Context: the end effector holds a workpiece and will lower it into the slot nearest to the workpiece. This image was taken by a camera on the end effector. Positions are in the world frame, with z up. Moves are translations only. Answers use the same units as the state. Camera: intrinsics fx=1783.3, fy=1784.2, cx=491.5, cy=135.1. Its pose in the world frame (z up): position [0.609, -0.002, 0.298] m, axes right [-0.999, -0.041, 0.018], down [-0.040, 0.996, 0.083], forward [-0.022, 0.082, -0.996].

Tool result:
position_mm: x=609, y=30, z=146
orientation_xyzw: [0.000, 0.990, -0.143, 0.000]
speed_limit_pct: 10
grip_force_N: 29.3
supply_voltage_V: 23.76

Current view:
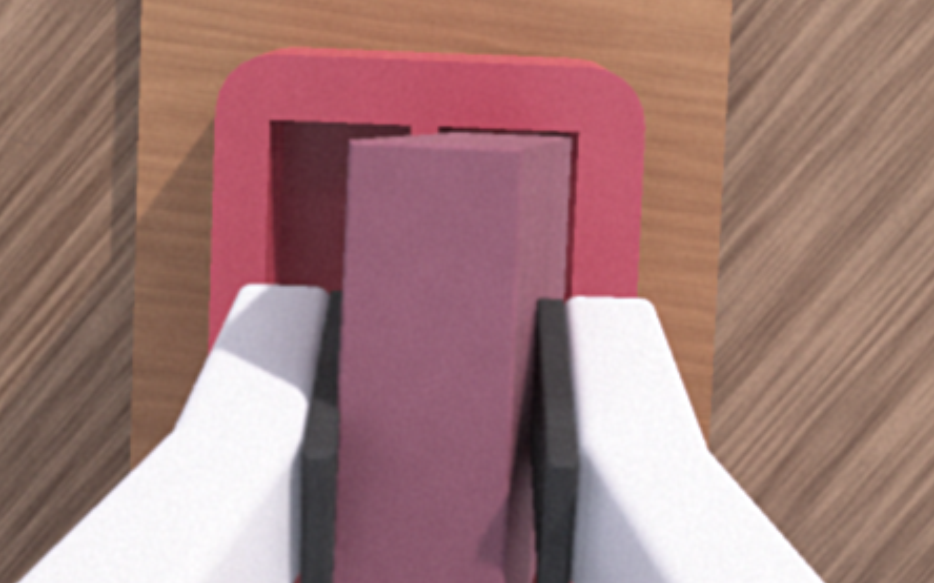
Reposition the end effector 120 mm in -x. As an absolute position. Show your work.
Now at x=609, y=30, z=146
Move by x=-120, y=0, z=0
x: 609 - 120 = 489
y: 30 + 0 = 30
z: 146 + 0 = 146
Final answer: x=489, y=30, z=146

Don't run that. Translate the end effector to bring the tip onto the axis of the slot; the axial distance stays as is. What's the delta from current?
x=0, y=4, z=0
